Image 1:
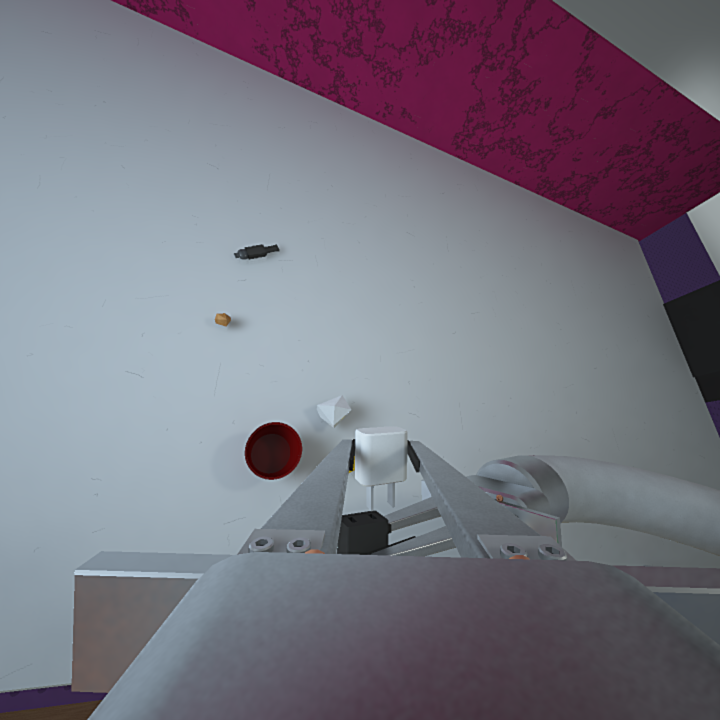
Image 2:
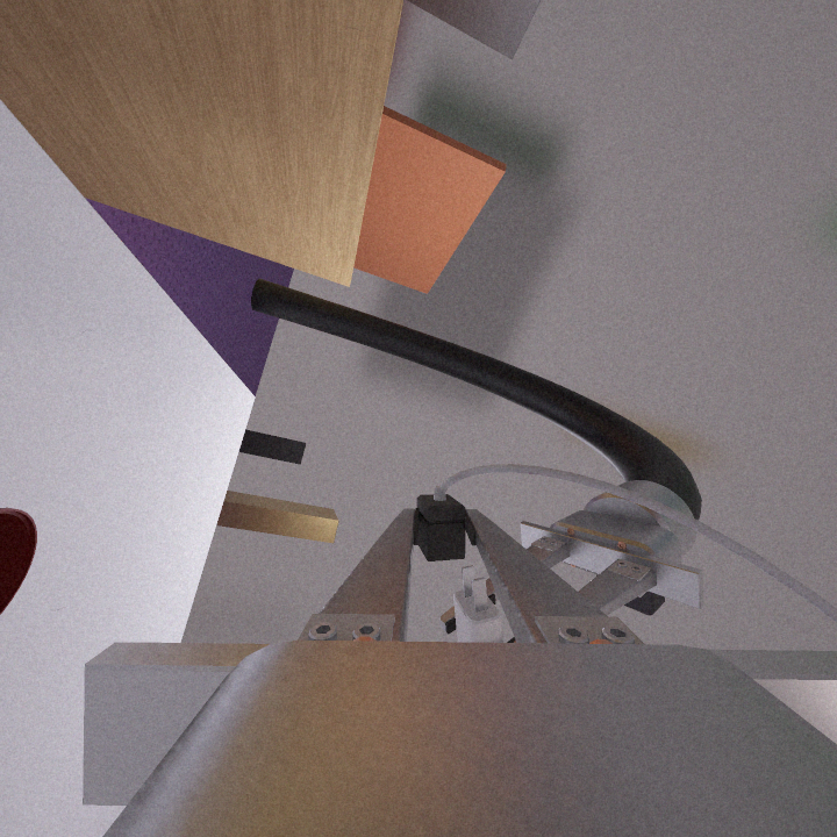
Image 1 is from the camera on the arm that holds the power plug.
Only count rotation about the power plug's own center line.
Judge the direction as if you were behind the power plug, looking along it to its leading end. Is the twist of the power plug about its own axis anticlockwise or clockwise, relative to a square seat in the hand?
Anticlockwise
